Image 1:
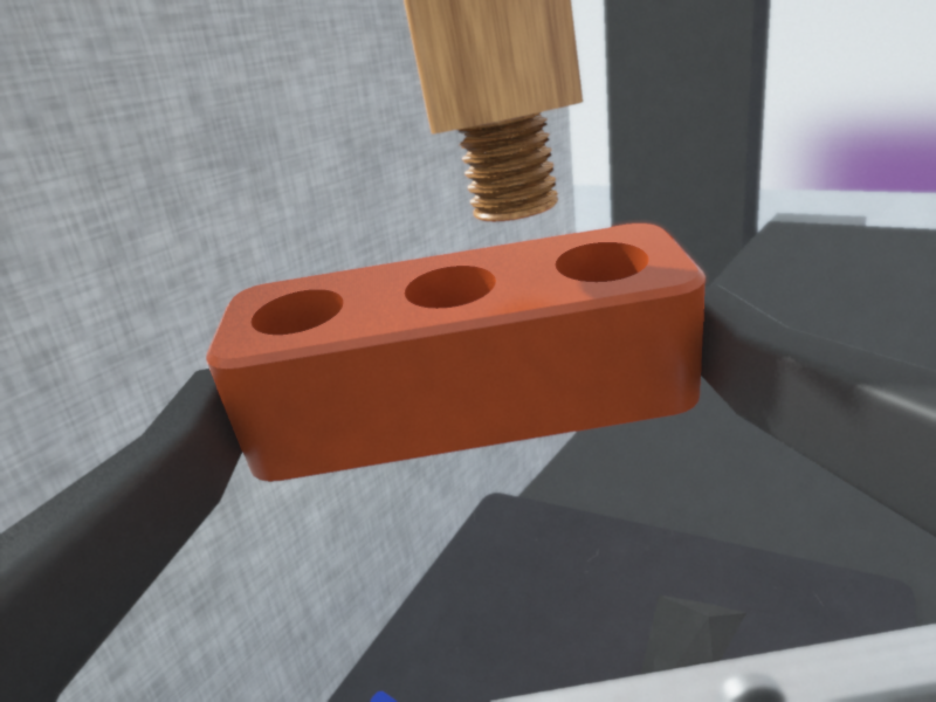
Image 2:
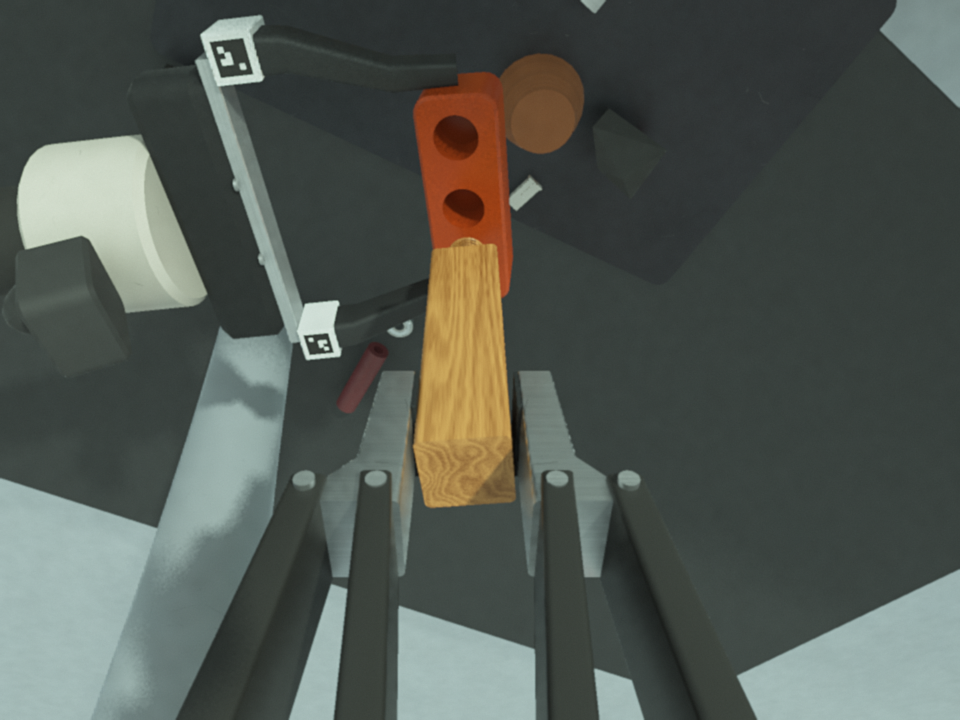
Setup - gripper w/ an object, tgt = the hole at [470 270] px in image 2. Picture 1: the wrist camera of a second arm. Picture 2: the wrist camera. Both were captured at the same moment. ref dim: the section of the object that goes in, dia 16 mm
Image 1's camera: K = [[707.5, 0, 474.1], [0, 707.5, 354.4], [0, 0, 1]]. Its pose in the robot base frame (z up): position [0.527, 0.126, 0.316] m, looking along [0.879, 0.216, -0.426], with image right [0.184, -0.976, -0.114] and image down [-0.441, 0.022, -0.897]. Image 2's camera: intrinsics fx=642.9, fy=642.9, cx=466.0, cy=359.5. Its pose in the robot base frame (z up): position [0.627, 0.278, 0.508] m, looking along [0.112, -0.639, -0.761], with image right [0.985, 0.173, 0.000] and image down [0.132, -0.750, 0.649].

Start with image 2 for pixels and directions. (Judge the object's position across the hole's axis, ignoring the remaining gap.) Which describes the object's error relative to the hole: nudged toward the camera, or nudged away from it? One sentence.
It's nudged toward the camera.

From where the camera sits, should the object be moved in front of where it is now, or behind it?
behind

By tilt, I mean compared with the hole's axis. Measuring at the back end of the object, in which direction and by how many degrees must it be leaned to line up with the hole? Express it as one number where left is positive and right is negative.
+6°

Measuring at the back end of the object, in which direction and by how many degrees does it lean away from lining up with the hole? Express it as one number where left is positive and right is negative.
-6°

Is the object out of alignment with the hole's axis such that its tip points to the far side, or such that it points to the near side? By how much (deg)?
4° to the far side
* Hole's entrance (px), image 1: [601, 261]
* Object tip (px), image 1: [515, 209]
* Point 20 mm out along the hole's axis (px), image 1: [597, 155]
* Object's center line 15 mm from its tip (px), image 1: [501, 123]
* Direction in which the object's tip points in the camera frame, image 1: [0.19, 0.89, 0.42]
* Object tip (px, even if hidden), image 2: [467, 254]
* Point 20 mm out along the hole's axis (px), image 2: [464, 296]
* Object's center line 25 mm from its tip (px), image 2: [466, 285]
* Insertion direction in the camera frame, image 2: [0.12, -0.63, 0.77]
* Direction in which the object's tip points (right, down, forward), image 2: [0.00, -0.59, 0.81]
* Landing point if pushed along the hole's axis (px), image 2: [470, 239]
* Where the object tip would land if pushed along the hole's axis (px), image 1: [522, 270]

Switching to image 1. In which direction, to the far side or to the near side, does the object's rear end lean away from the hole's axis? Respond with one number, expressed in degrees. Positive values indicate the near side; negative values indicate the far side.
-6
